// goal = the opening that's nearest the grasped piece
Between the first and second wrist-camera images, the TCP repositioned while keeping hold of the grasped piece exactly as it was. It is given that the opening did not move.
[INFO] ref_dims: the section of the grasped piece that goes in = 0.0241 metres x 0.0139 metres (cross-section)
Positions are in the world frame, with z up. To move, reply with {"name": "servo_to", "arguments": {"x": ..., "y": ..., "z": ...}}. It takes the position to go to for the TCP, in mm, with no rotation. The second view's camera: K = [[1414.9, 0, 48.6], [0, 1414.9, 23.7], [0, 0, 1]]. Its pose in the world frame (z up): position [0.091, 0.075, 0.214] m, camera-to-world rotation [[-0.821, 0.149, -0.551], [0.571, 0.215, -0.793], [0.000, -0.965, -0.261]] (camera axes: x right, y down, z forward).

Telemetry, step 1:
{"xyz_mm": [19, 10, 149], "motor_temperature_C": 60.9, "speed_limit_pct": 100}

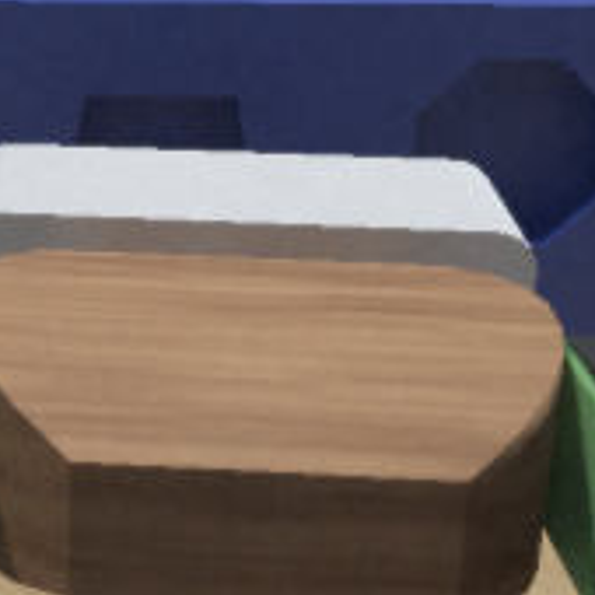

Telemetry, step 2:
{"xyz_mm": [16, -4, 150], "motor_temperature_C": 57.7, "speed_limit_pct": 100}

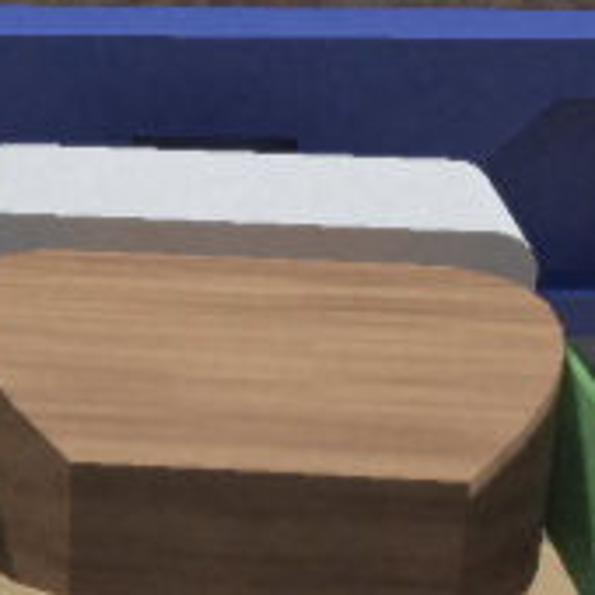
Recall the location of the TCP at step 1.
[19, 10, 149]
